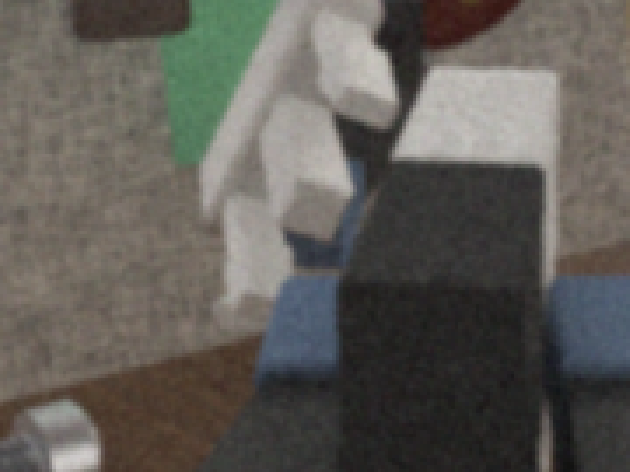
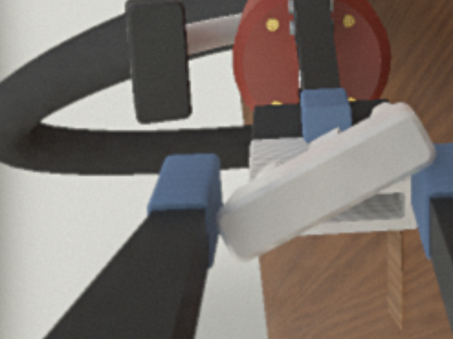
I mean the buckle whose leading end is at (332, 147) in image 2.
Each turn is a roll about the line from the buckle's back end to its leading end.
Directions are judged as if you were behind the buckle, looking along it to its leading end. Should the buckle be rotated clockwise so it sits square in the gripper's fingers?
yes

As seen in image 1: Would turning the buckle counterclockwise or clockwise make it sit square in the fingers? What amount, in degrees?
counterclockwise, 26°

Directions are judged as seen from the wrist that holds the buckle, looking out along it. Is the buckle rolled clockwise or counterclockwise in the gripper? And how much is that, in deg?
counterclockwise, 26°

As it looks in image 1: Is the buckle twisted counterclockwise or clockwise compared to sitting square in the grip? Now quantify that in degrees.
clockwise, 26°
